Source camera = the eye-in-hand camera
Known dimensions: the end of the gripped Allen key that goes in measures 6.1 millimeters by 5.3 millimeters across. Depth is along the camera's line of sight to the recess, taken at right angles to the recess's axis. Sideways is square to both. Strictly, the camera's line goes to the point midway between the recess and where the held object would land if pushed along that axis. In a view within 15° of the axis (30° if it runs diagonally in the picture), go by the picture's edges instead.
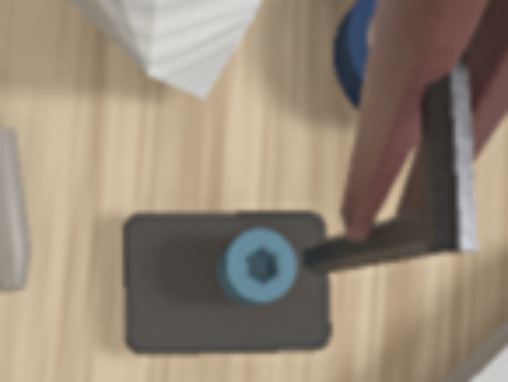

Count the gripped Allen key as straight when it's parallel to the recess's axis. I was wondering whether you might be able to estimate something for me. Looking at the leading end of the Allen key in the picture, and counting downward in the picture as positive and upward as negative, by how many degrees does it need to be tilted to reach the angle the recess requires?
+3°

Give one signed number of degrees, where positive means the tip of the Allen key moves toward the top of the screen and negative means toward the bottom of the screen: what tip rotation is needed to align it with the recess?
-3

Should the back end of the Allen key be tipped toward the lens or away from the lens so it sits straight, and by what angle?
Away from the lens, 6°

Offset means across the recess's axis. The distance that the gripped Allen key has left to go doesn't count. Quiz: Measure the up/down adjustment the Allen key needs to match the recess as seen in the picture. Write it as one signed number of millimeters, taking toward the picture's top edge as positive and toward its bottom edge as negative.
+3 mm

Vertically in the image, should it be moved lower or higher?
Higher

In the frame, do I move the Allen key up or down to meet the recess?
up
